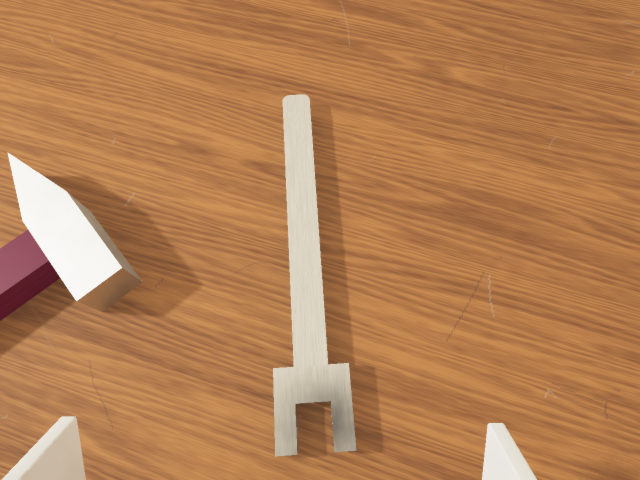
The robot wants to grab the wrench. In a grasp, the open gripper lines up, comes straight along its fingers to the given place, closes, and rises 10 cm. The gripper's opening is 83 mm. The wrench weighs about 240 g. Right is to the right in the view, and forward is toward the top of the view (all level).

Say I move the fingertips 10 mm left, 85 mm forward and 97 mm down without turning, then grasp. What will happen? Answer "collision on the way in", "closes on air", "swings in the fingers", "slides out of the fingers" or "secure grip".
closes on air

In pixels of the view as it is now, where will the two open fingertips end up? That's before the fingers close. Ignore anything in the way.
(202, 241) and (372, 242)

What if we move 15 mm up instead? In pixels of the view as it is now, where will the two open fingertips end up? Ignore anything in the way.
(40, 460) and (510, 468)
